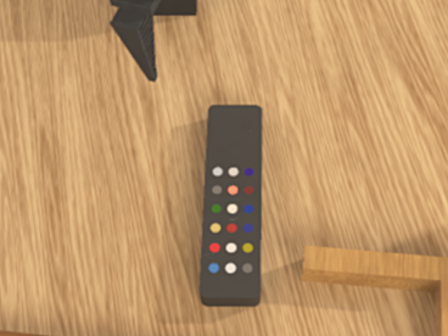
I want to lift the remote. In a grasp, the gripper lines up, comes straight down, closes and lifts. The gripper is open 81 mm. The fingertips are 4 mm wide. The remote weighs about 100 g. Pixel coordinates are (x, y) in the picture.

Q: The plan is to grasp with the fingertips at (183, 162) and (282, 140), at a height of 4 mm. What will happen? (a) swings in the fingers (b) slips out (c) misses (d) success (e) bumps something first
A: d
